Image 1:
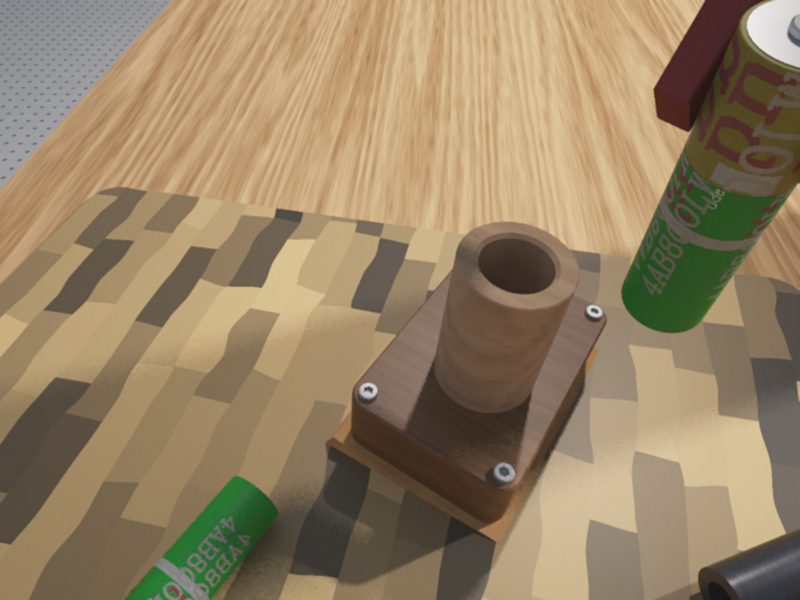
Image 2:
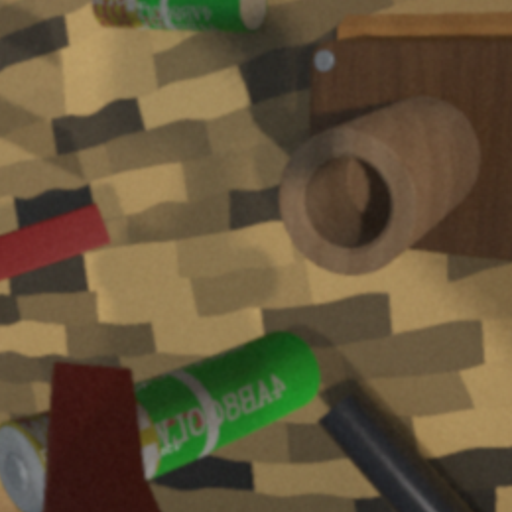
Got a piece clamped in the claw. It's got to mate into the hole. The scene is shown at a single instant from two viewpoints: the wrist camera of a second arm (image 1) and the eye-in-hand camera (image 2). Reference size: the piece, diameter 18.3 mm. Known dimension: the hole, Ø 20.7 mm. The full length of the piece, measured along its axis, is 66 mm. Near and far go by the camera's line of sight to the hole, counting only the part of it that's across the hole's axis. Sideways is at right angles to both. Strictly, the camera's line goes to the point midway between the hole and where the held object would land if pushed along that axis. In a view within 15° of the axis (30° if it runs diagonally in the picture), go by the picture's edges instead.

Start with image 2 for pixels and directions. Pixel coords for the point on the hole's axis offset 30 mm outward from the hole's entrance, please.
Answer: (273, 244)
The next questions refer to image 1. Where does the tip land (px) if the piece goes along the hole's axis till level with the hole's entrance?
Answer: (640, 335)
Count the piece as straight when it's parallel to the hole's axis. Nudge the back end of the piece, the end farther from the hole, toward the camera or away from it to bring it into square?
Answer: Away from it
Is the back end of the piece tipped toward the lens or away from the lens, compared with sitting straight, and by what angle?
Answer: Toward the lens, 10°
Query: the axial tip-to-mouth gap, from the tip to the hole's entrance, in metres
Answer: 0.0133 m
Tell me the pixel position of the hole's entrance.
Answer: (517, 262)
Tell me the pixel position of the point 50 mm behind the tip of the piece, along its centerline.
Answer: (763, 121)
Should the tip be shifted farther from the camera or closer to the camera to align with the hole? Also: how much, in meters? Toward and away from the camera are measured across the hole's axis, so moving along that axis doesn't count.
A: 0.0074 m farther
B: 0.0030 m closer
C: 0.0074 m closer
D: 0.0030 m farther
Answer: A
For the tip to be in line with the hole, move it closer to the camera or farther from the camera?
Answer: farther
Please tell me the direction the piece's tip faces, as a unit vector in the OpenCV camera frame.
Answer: [0.06, 0.55, 0.84]
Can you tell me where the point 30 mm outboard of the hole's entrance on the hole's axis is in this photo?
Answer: (547, 168)
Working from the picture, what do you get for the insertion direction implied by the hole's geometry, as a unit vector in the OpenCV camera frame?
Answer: [-0.07, 0.65, 0.75]
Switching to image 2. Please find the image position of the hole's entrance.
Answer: (344, 204)
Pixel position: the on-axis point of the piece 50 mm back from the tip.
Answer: (94, 447)
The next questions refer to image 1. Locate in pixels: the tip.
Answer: (662, 298)
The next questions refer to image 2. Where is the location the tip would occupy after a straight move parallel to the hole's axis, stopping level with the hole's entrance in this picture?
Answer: (316, 345)
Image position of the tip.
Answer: (287, 369)
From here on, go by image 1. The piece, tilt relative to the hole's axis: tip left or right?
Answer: right
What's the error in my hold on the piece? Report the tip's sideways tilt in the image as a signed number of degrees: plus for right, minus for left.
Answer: 3°
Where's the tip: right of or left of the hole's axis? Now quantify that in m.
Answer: right, 0.0345 m
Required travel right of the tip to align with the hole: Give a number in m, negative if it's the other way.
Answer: -0.0345
